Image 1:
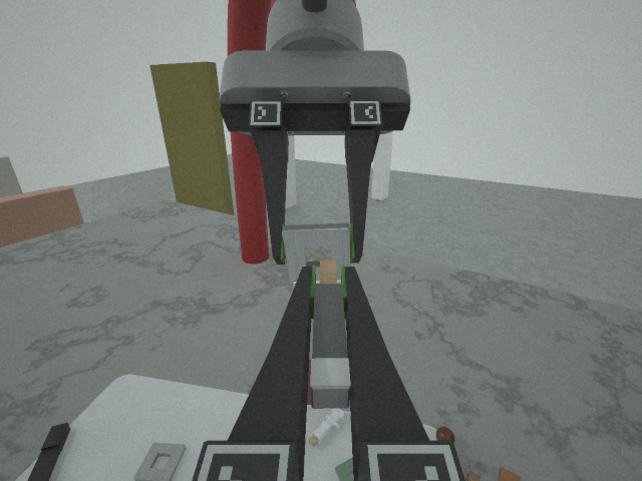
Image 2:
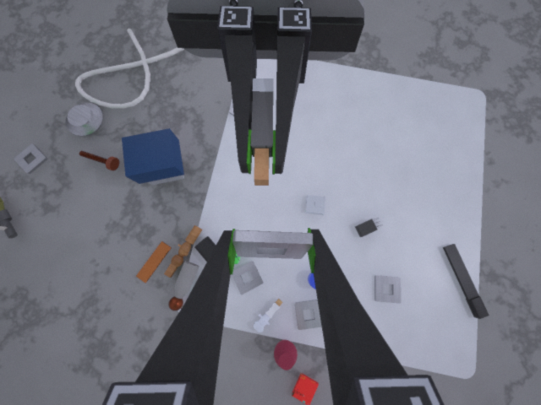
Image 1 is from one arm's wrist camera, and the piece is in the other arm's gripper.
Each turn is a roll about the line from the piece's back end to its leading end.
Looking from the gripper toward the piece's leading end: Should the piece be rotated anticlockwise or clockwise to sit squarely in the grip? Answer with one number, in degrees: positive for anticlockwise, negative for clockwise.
3.0
